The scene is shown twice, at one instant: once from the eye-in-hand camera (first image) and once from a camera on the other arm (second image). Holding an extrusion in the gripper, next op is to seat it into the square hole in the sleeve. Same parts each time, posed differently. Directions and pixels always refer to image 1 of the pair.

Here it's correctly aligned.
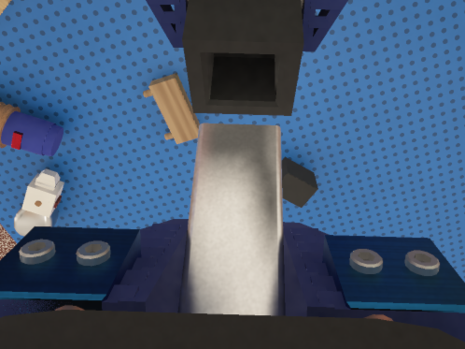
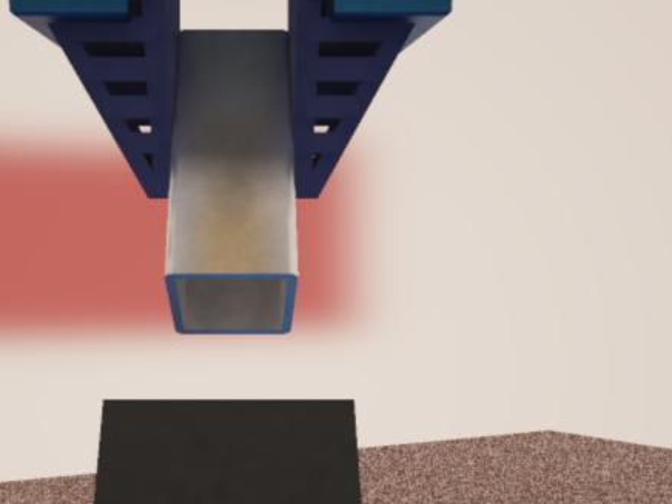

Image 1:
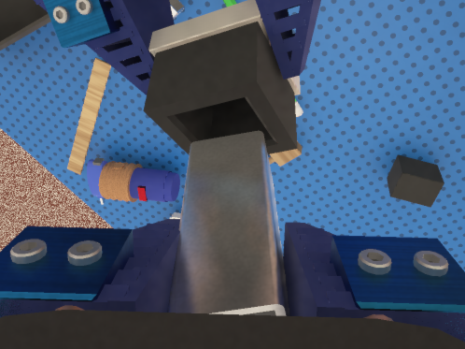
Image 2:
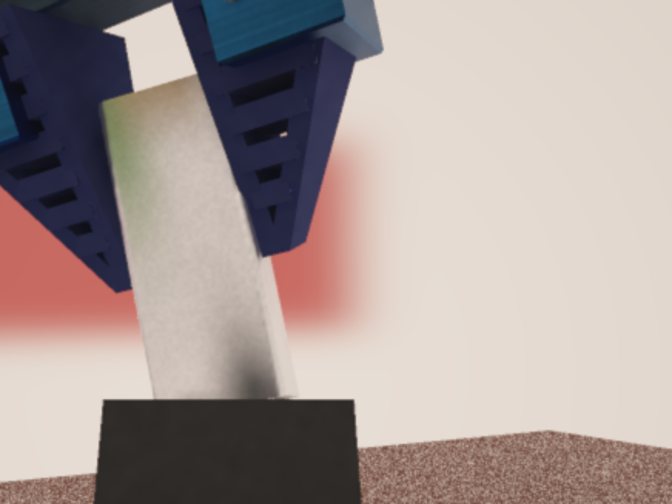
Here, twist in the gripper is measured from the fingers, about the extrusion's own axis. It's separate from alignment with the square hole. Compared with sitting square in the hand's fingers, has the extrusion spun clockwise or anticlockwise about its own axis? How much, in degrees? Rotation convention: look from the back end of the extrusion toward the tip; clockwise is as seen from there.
12° anticlockwise

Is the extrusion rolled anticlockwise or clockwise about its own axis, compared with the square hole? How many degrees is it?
13° clockwise

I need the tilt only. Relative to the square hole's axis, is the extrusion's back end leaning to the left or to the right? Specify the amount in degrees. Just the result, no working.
2° right

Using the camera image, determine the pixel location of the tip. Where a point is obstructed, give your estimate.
(233, 165)

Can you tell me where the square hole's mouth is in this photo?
(224, 130)

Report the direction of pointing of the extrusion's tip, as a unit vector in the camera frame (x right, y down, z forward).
[-0.04, -0.55, 0.84]

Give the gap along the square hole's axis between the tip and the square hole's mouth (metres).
0.007

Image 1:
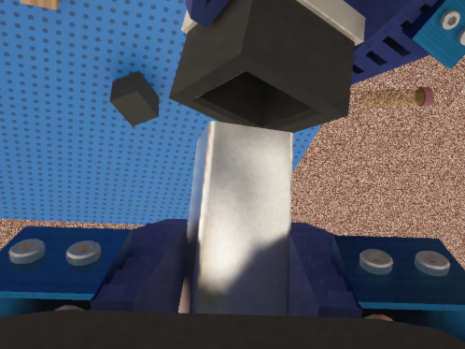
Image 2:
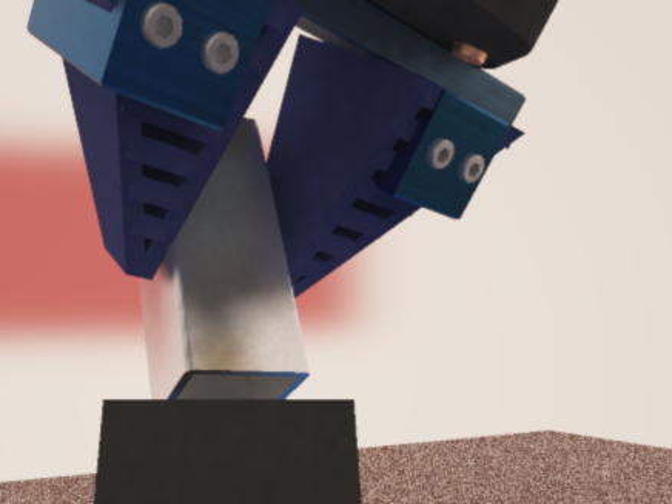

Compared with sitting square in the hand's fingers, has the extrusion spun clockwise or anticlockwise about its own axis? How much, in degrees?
15° clockwise

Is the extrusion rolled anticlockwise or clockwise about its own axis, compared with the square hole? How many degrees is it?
21° anticlockwise

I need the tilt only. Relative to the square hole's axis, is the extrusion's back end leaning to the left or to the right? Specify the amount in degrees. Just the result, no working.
7° right

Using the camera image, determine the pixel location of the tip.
(242, 138)

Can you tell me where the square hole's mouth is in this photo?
(254, 106)

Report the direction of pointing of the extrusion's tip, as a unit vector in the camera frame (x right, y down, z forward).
[0.06, -0.95, 0.31]

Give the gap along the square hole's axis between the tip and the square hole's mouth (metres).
0.008

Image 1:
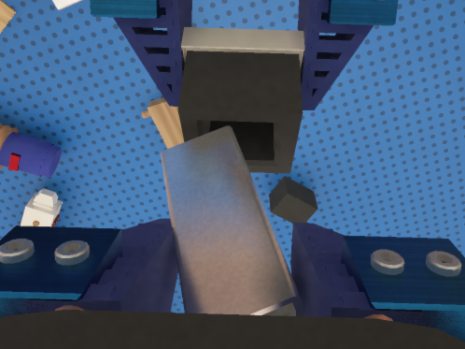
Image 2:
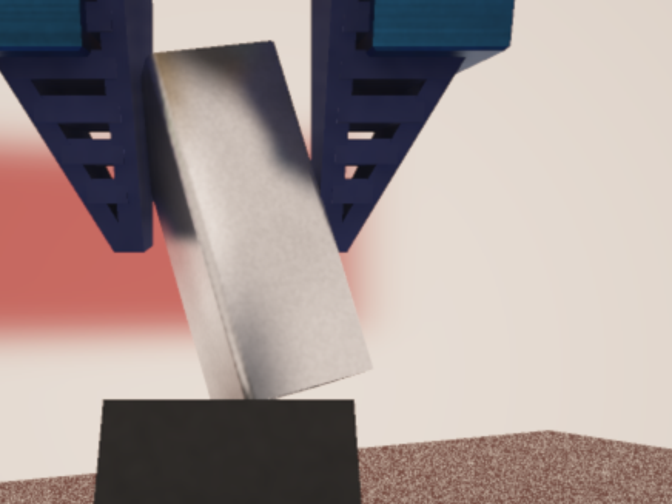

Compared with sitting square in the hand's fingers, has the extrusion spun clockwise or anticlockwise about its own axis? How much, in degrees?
17° anticlockwise

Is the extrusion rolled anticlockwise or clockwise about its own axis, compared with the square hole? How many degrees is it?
14° anticlockwise

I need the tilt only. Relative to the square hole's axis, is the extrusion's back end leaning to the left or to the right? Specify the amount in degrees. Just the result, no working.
15° right

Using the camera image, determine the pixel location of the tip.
(207, 164)

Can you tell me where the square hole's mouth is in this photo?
(240, 145)

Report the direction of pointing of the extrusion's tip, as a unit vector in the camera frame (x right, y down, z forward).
[-0.26, -0.56, 0.78]

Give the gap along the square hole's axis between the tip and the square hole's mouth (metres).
0.007

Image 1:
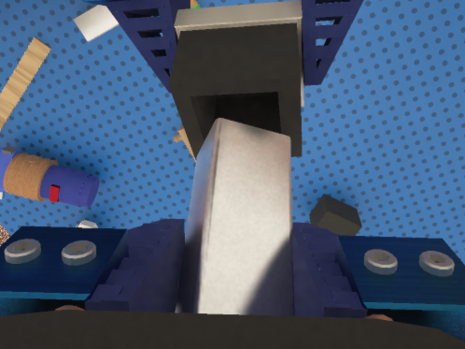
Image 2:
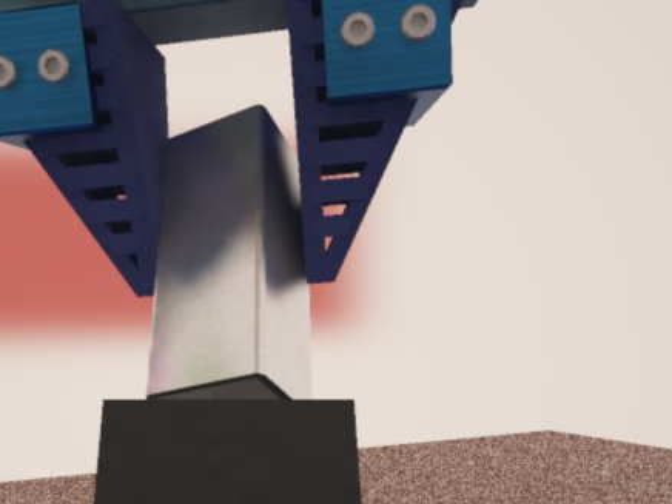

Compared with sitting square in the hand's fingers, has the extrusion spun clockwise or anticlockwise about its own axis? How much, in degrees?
20° clockwise

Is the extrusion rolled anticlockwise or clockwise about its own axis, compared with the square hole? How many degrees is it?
27° clockwise

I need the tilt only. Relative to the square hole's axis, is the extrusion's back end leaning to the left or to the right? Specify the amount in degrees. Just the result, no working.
1° left

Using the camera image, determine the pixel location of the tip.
(241, 148)

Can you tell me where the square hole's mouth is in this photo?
(241, 124)

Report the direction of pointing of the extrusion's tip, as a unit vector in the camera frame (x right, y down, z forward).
[0.04, -0.79, 0.62]

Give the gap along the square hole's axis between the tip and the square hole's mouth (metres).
0.006

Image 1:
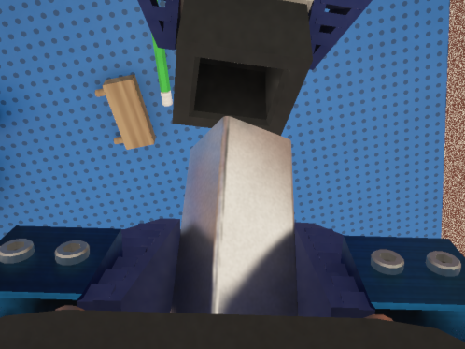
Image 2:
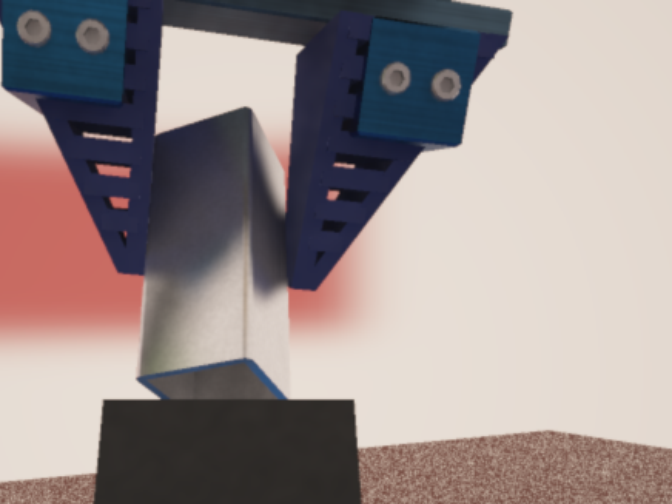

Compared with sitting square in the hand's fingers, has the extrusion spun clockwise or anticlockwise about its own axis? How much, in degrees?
31° clockwise

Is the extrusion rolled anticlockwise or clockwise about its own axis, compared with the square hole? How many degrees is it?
22° clockwise

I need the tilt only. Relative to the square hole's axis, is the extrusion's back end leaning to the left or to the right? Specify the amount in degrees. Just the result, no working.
0°

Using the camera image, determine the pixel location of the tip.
(239, 146)

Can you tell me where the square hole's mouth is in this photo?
(235, 94)

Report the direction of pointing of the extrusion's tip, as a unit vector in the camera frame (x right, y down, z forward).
[0.02, -0.82, 0.58]

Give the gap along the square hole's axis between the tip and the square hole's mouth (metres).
0.011
